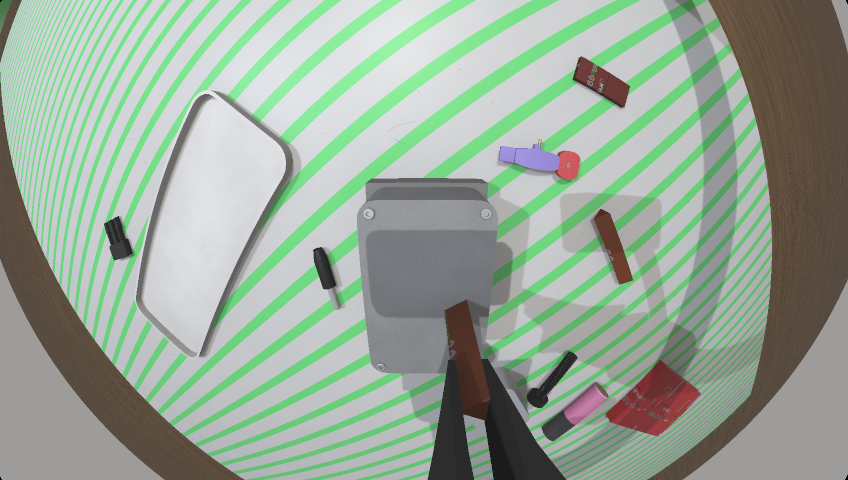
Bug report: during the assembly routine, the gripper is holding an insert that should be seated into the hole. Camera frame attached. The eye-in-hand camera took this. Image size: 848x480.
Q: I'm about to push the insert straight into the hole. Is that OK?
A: Yes. It's lined up and straight, so guide it straight in.
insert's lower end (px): (458, 310)
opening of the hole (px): (458, 310)
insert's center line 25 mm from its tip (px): (464, 342)
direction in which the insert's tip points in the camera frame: [0.00, -0.32, 0.95]
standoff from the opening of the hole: 0.1 mm
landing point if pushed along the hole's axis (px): (458, 310)
